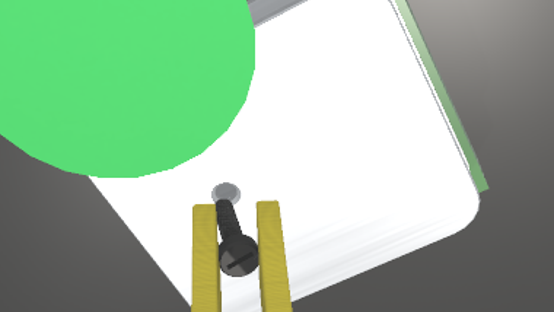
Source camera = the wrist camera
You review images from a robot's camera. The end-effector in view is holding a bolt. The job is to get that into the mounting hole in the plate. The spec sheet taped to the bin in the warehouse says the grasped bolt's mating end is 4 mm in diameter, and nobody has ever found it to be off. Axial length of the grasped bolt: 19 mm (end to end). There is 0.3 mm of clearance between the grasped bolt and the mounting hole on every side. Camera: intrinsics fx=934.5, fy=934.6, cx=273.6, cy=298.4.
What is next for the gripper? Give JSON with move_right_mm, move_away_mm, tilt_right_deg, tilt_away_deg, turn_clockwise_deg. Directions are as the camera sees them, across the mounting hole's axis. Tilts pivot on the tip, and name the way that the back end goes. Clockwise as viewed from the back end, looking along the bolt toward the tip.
{"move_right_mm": 0.7, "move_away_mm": 9.4, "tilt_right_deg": -9, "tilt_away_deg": 4, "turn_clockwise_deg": 0}
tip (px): x=222, y=207
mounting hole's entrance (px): x=226, y=194
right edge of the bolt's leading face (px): x=233, y=206
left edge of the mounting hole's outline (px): x=215, y=194
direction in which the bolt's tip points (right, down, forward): [-0.21, -0.58, 0.79]
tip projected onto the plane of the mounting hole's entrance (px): x=222, y=156
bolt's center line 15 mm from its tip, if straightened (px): x=222, y=255
